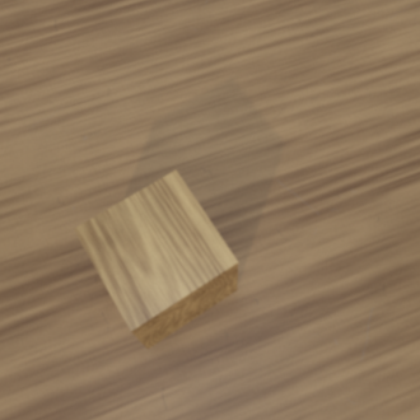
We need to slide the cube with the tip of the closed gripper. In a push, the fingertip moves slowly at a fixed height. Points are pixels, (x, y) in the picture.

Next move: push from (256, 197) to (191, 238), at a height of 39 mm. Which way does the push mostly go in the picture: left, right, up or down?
left

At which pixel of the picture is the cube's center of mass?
(161, 261)

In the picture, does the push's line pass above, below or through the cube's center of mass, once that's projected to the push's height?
Through it

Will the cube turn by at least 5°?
No
